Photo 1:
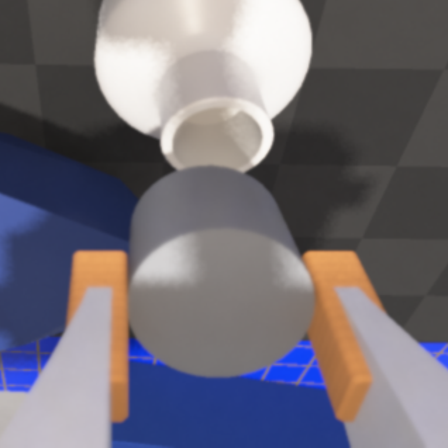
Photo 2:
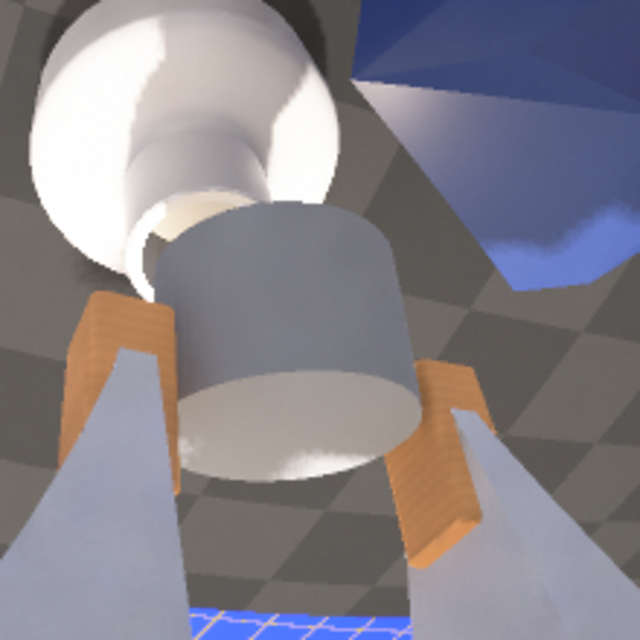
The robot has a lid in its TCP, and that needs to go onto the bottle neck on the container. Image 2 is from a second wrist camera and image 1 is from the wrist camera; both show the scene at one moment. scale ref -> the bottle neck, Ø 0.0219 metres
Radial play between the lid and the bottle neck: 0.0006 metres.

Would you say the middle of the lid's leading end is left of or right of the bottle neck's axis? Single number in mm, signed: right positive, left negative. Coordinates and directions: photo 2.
7
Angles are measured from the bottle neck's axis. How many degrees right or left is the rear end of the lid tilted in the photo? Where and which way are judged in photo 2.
8° left.
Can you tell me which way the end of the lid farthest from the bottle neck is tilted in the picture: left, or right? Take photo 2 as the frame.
Left
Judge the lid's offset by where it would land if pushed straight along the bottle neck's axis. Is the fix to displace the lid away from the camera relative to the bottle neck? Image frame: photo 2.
Yes
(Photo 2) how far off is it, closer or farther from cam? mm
closer, 6 mm
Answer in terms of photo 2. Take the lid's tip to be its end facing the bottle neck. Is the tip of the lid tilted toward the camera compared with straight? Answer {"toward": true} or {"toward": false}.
{"toward": true}
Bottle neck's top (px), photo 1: [217, 142]
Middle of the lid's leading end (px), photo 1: [205, 231]
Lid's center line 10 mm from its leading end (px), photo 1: [211, 265]
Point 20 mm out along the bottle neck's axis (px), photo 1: [232, 223]
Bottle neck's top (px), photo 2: [207, 257]
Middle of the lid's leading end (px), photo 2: [273, 276]
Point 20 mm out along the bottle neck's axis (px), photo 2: [226, 358]
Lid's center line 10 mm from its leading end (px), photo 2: [280, 351]
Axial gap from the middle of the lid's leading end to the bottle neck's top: 15 mm
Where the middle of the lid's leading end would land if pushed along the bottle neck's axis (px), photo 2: [253, 208]
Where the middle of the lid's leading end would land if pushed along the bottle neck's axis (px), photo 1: [197, 174]
